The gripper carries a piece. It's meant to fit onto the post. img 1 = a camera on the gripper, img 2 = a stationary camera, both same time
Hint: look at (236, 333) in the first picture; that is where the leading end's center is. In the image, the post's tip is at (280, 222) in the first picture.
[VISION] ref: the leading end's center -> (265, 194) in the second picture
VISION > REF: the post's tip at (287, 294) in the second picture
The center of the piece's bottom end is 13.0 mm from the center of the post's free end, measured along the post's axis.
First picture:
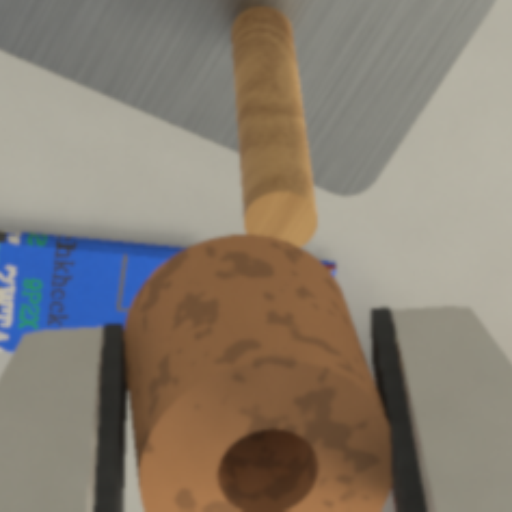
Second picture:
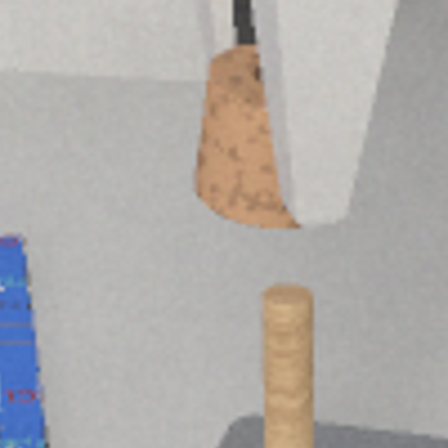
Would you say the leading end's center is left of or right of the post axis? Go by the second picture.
left

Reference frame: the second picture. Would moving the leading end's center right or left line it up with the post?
right

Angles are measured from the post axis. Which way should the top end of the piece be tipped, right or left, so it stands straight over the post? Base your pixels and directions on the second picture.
It should be tipped left.

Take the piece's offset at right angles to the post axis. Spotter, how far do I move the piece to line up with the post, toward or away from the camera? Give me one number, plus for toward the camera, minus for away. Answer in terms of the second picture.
+4 mm

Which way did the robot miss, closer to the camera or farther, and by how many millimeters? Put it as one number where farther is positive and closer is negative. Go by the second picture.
+4 mm

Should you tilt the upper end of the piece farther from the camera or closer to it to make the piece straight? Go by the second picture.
farther

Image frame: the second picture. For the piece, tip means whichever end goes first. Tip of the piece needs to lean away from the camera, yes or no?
No
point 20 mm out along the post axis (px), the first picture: (296, 373)
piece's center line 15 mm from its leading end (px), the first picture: (262, 446)
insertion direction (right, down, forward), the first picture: [-0.01, -0.41, 0.91]
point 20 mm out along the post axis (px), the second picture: (286, 159)
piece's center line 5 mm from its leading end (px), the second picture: (270, 162)
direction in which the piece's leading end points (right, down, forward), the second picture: [-0.08, 0.91, 0.42]
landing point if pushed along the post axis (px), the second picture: (266, 282)
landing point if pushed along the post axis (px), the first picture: (231, 239)

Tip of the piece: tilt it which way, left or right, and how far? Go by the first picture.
6° to the right
